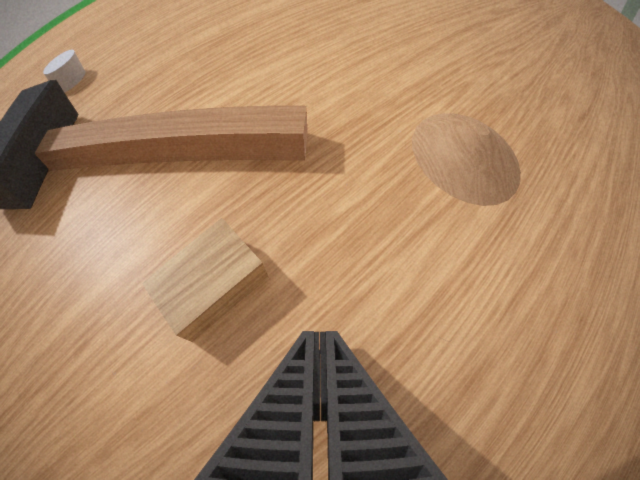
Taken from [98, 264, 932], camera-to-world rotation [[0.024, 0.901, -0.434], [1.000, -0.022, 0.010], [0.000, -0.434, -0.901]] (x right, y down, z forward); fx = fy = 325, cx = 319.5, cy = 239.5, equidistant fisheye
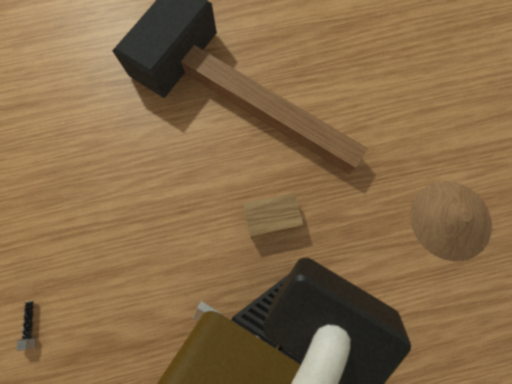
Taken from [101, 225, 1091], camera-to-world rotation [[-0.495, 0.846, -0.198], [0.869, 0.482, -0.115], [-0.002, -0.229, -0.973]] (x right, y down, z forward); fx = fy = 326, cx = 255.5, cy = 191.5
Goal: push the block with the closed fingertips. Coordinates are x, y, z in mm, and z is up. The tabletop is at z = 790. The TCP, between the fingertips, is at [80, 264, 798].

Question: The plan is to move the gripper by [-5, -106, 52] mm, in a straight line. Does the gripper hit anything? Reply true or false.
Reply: false

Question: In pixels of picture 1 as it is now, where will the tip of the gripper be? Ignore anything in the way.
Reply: [26, 286]

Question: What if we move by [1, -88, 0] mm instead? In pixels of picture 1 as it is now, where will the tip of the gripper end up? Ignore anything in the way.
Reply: [129, 337]

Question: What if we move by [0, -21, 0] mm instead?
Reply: [268, 341]
